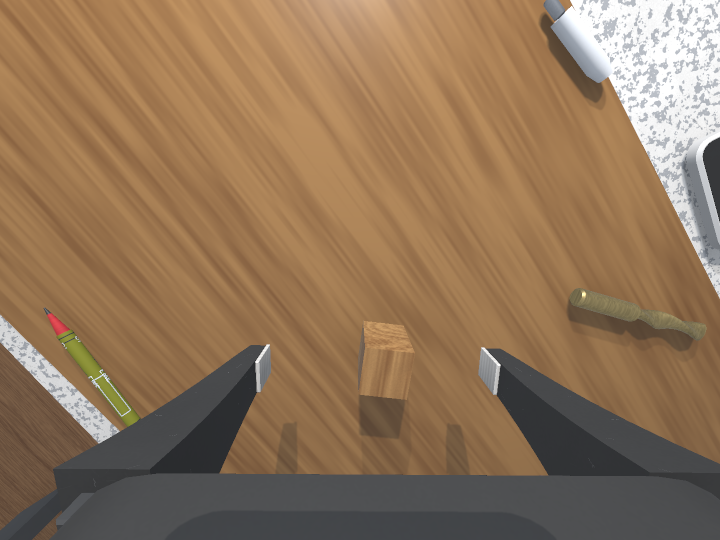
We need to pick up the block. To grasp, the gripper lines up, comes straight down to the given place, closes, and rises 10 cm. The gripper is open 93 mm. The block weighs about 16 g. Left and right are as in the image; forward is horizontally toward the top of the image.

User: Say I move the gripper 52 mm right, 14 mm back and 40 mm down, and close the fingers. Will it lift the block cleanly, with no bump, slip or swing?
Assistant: No.

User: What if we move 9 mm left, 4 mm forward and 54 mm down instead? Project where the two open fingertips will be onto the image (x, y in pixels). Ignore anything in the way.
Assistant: [279, 310] and [429, 313]

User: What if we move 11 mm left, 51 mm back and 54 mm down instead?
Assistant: [282, 389] and [424, 391]
